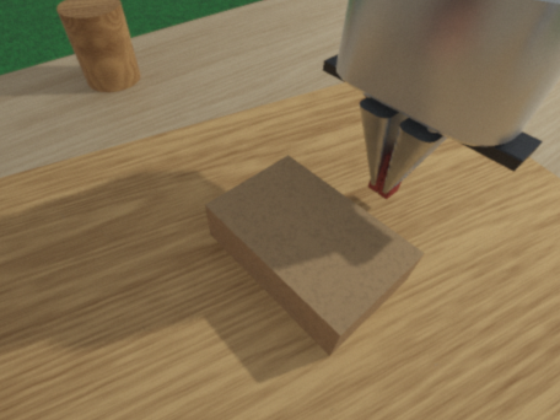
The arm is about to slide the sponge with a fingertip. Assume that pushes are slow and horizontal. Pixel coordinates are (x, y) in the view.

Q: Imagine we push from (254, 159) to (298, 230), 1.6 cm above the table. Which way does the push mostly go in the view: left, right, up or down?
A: down

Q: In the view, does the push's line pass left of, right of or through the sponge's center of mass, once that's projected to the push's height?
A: Through it

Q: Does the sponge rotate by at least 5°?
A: No
